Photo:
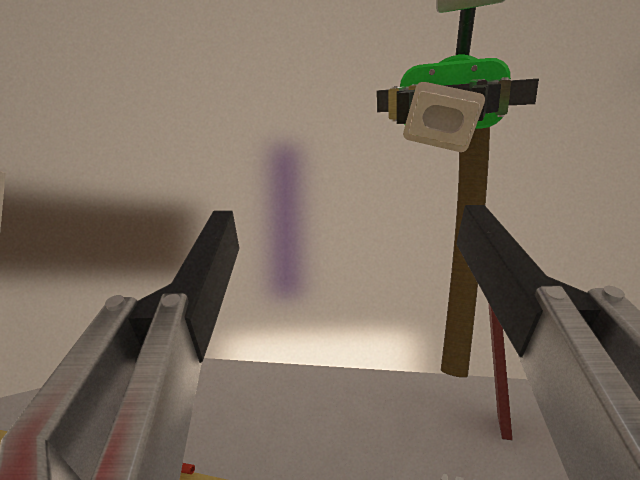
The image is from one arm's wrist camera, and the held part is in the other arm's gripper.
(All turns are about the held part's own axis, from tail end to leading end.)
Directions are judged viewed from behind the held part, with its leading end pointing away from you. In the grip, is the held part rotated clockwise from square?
No
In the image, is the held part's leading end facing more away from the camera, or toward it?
Toward
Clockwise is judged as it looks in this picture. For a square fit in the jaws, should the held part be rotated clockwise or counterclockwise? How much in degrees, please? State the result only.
15° counterclockwise
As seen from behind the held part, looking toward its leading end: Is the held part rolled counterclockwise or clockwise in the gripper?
Counterclockwise
